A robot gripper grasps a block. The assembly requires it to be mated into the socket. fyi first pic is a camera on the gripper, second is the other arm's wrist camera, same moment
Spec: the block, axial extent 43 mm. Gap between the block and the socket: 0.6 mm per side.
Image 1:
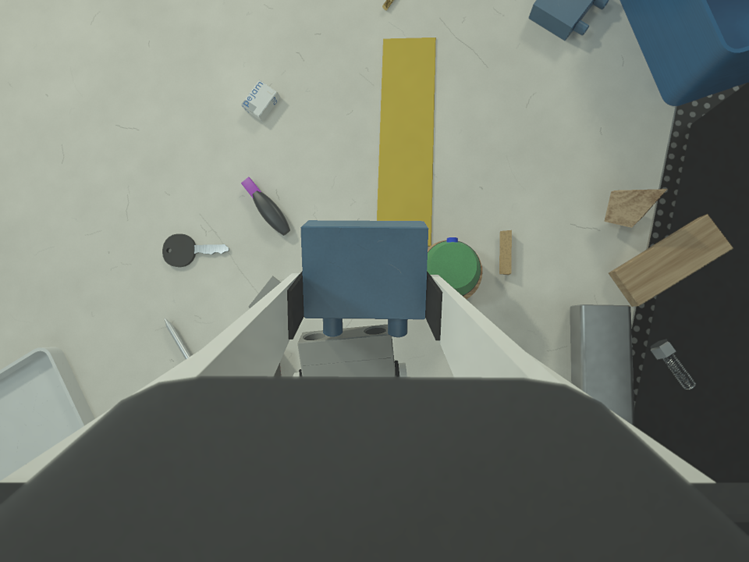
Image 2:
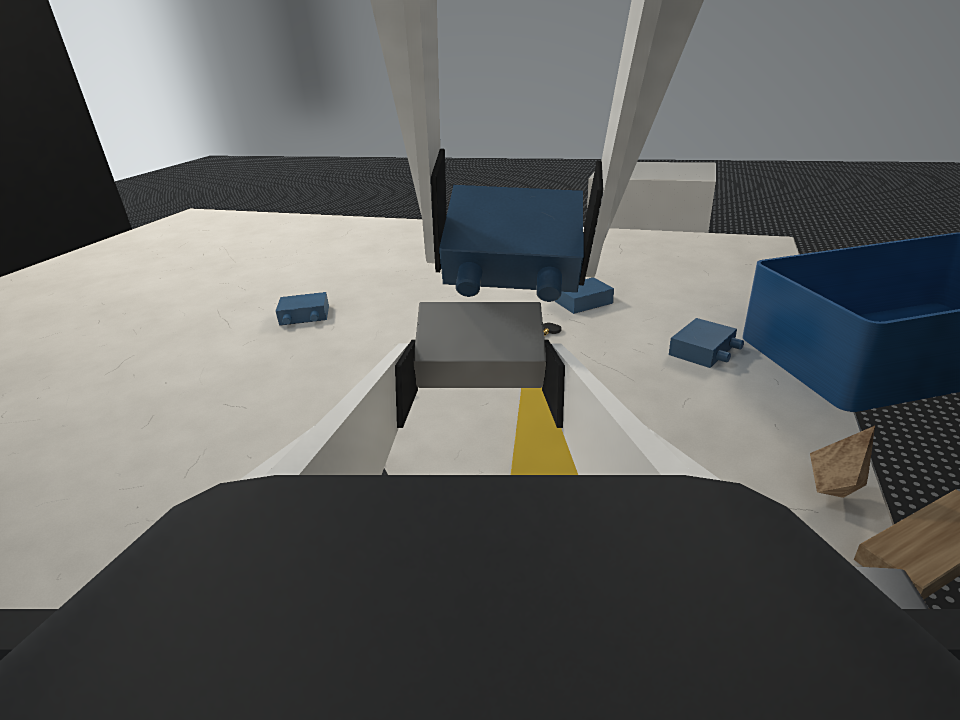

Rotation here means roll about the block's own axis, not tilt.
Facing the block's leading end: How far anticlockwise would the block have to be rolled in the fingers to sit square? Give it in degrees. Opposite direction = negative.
-2
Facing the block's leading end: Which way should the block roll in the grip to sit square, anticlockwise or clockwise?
Clockwise
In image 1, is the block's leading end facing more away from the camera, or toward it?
Away
